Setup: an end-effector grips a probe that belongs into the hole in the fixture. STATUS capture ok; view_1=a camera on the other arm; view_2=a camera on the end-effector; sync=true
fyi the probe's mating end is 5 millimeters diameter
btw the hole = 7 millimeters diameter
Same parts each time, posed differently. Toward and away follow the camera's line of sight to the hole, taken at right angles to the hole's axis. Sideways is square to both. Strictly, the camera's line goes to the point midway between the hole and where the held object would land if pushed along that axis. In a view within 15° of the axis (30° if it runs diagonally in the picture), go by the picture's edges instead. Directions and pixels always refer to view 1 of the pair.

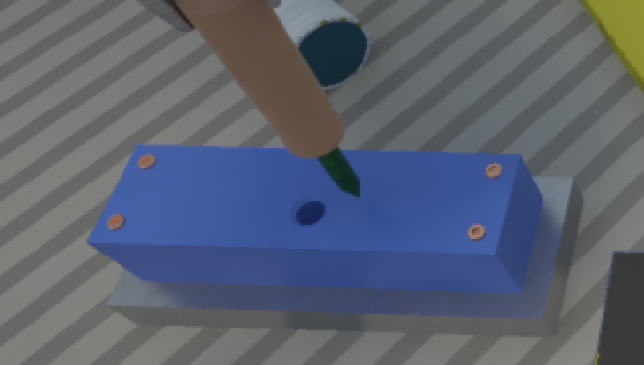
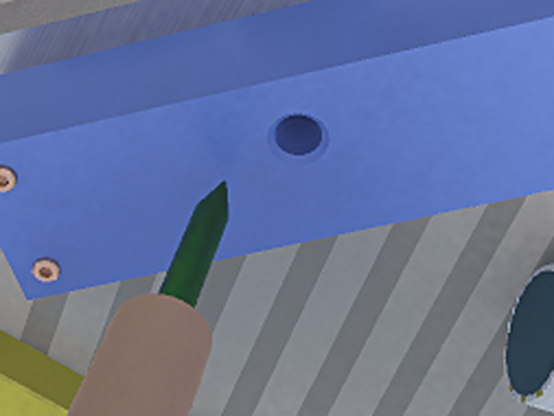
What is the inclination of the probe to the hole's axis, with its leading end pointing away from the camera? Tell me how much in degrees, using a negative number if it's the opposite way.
8.4

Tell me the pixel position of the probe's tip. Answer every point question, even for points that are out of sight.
[358, 196]

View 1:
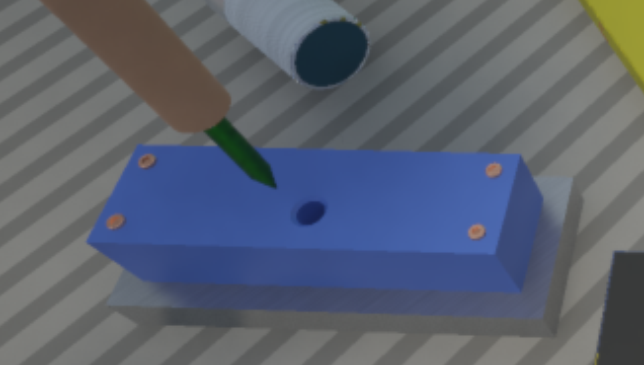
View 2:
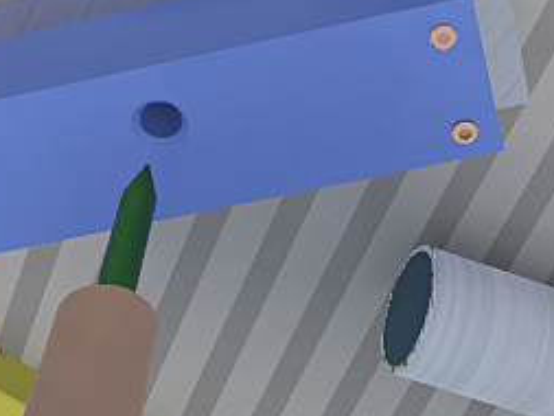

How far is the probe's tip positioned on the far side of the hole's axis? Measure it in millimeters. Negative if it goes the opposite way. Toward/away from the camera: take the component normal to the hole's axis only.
-0.4

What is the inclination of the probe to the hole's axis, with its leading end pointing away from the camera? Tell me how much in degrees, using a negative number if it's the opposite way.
0.0

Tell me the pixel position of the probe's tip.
[275, 187]

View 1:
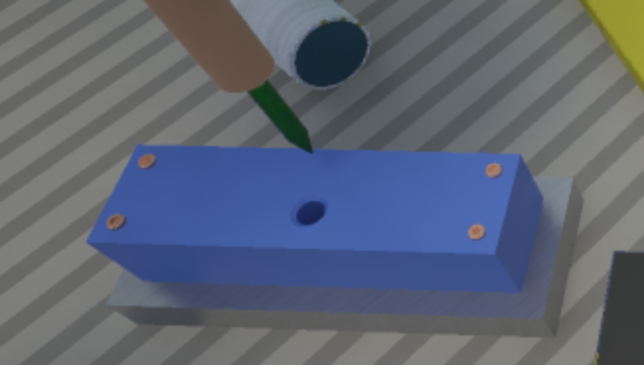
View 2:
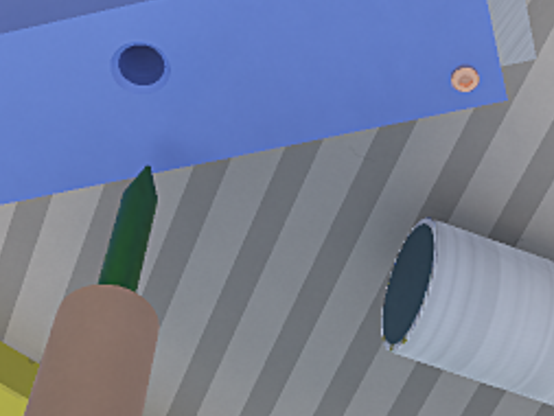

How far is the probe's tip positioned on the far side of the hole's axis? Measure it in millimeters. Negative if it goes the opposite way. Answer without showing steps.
6.7

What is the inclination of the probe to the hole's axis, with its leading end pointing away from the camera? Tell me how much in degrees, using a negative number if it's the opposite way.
-1.3

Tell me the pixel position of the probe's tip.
[311, 152]

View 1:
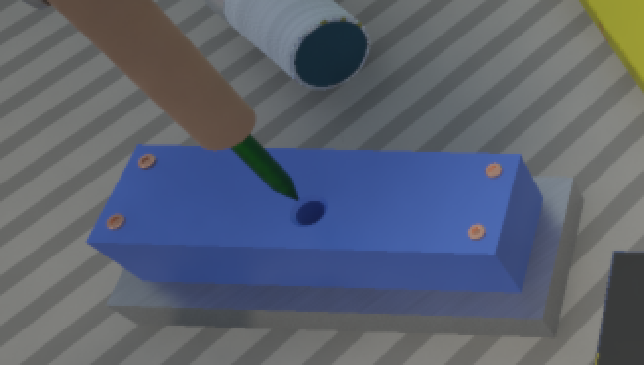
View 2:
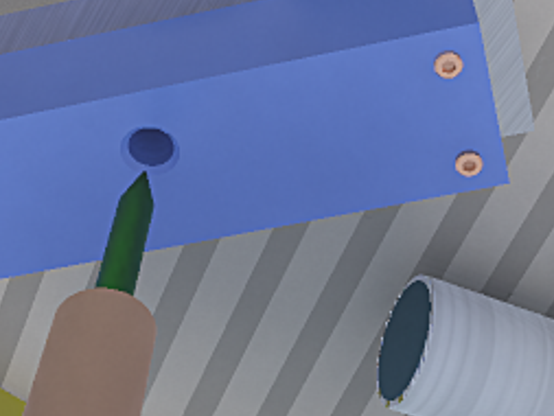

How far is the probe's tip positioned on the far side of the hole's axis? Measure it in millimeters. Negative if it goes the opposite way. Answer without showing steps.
0.0

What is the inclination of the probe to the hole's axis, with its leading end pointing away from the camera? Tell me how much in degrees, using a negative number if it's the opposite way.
0.0

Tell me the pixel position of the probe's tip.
[297, 199]

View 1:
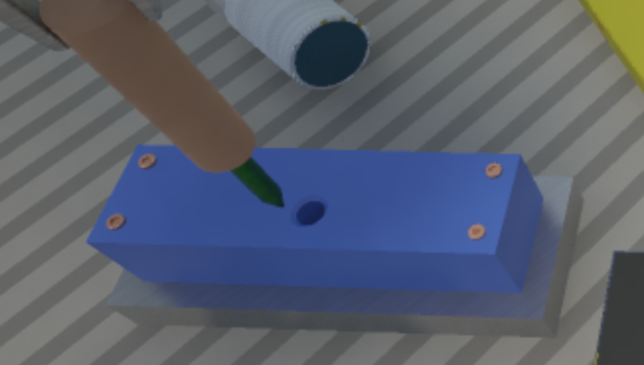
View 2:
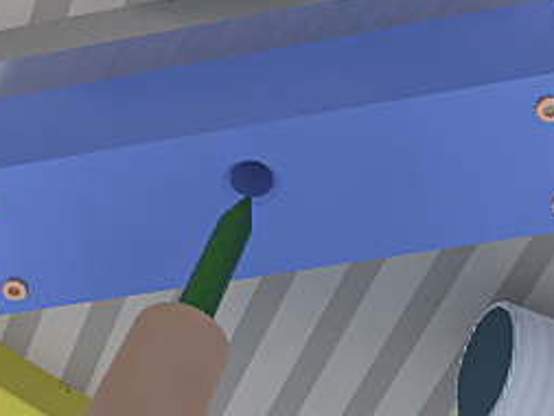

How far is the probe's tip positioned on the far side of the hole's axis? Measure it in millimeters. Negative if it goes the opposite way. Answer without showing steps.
-0.9

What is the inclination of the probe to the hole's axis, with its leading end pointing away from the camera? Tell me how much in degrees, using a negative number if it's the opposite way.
9.5

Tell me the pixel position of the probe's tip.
[282, 206]

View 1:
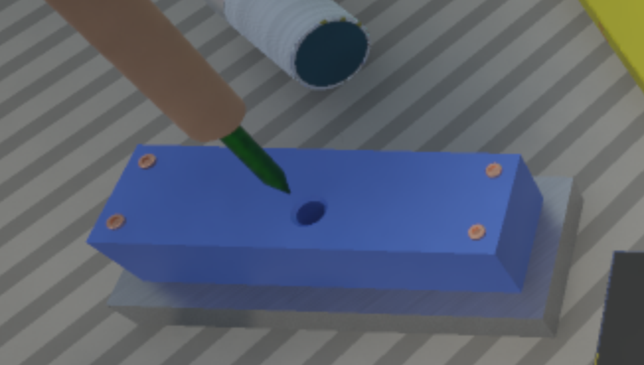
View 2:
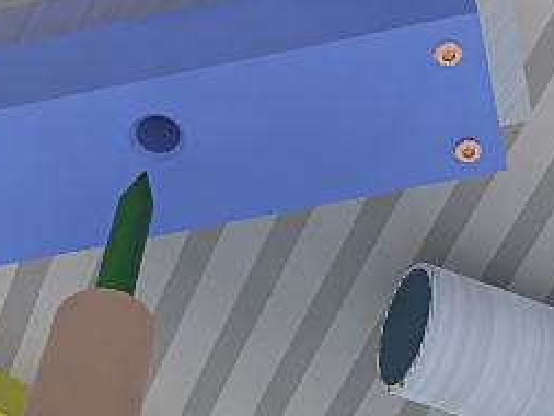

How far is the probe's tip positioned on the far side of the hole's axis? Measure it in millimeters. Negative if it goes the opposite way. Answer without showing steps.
-0.6

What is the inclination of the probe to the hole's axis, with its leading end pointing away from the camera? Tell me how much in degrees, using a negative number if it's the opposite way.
0.0

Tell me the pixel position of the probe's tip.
[289, 192]
